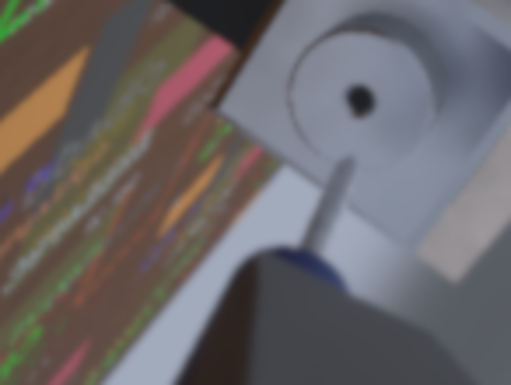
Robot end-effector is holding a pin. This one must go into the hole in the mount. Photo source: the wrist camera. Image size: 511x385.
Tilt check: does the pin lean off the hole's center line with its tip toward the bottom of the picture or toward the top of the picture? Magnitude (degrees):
up, 4°
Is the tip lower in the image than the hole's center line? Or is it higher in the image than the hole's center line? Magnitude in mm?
lower, 4.2 mm
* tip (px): [352, 156]
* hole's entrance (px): [358, 101]
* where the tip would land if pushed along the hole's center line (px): [364, 141]
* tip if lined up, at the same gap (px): [345, 114]
